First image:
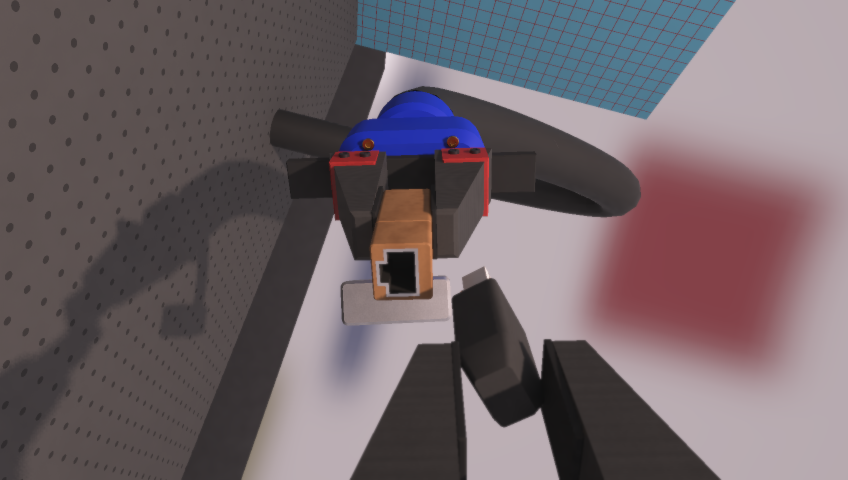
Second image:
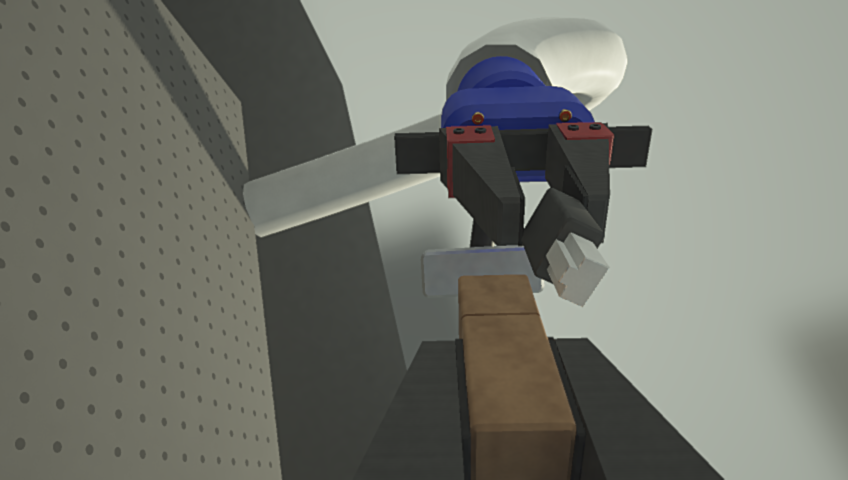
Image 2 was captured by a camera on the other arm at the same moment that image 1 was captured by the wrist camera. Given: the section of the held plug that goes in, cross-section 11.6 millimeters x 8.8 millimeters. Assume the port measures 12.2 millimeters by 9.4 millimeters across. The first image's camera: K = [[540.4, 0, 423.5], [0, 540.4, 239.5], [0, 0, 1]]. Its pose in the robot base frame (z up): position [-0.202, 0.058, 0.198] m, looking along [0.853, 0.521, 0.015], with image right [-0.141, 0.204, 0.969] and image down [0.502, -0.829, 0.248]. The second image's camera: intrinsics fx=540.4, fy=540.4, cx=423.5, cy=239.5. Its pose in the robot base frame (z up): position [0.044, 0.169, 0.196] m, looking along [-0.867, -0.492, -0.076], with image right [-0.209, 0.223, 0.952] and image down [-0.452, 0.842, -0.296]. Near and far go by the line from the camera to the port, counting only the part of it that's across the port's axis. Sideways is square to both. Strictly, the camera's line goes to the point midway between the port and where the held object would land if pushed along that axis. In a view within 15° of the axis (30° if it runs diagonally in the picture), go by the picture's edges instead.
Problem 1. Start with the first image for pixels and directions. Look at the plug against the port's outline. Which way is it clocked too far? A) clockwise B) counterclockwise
B

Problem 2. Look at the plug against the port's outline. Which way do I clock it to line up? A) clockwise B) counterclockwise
A

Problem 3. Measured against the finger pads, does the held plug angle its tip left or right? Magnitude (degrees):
0°

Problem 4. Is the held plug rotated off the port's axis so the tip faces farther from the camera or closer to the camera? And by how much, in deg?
3° farther

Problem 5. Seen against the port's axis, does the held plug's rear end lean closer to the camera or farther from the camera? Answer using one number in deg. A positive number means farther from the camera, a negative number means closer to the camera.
-3

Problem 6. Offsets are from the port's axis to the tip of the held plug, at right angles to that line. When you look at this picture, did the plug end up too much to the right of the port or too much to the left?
right

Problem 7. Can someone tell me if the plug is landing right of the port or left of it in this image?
It's landing right of it.

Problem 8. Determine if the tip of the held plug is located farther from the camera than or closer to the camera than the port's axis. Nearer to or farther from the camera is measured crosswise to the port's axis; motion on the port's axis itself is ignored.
farther

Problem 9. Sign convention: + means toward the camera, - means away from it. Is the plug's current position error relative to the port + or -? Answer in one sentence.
The error is -.
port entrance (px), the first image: [401, 272]
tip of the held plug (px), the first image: [483, 289]
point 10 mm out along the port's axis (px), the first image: [399, 291]
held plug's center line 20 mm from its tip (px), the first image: [491, 327]
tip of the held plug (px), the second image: [584, 282]
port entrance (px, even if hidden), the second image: [492, 304]
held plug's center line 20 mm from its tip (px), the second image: [564, 247]
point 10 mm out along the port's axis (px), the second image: [488, 283]
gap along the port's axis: 1 mm
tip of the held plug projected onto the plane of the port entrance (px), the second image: [585, 285]
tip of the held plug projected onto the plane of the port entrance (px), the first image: [482, 287]
